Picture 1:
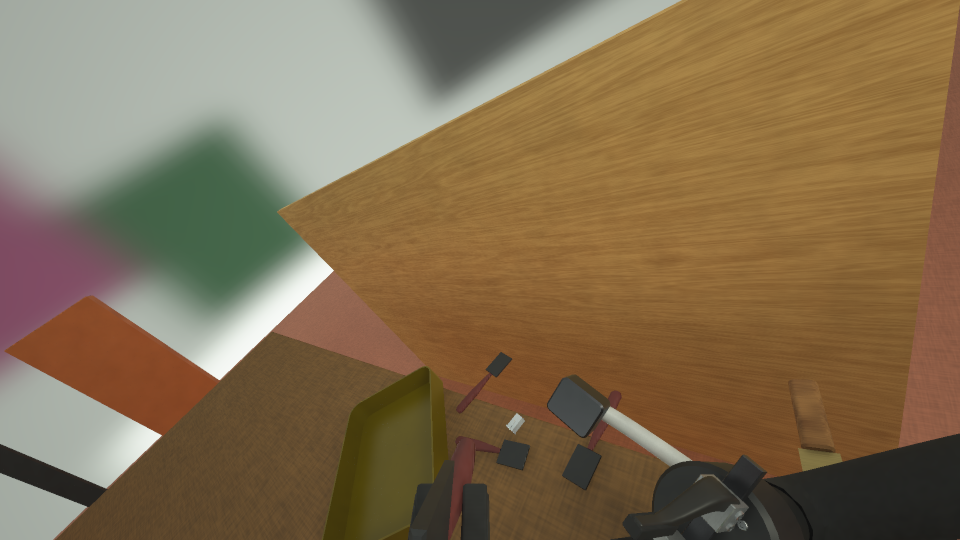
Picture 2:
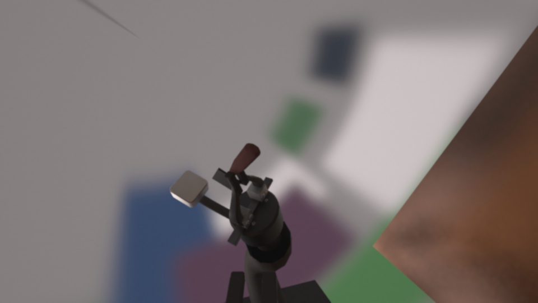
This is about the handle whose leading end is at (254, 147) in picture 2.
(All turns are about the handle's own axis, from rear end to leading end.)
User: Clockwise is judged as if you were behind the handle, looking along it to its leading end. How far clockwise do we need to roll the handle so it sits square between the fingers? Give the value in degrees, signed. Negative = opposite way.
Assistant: -4
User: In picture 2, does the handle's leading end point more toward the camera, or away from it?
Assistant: Toward
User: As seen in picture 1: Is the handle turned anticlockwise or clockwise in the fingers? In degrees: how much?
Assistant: 4° clockwise
